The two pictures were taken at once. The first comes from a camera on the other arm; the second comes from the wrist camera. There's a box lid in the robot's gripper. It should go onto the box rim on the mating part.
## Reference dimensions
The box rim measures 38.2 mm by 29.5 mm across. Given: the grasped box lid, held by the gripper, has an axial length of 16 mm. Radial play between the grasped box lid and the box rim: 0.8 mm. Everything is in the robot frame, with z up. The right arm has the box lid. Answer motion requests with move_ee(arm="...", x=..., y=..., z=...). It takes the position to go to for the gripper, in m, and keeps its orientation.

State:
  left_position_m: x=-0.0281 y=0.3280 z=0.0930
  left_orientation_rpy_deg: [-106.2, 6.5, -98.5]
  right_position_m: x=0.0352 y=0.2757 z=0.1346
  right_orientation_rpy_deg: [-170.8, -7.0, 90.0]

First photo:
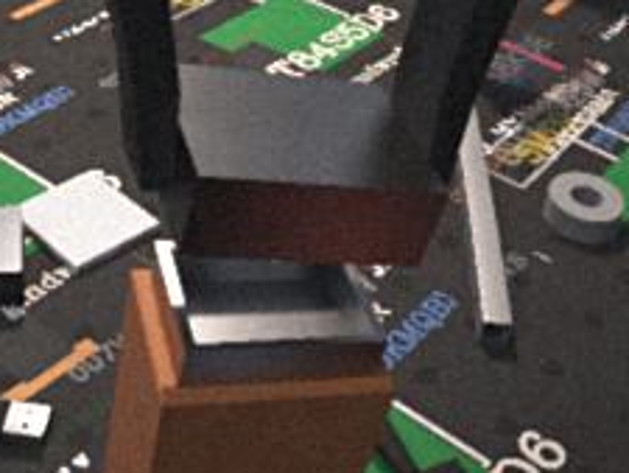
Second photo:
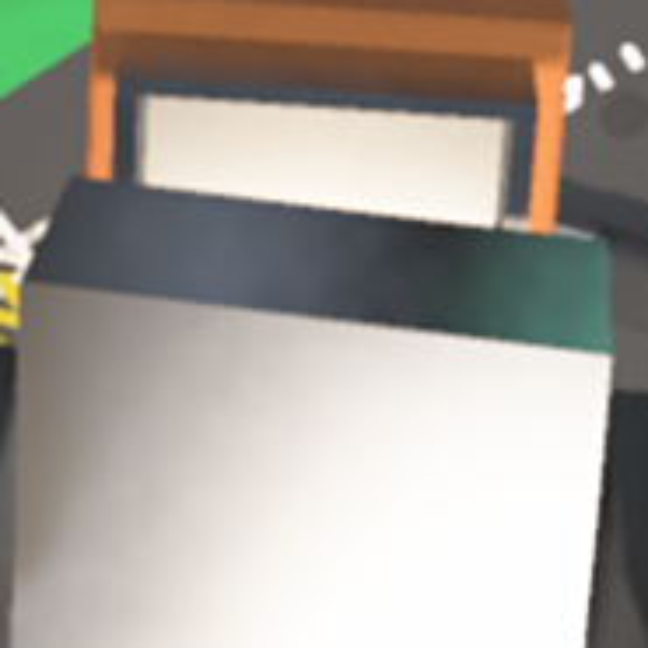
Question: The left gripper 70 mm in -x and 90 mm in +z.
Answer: move_ee(arm="left", x=-0.0981, y=0.3280, z=0.1830)
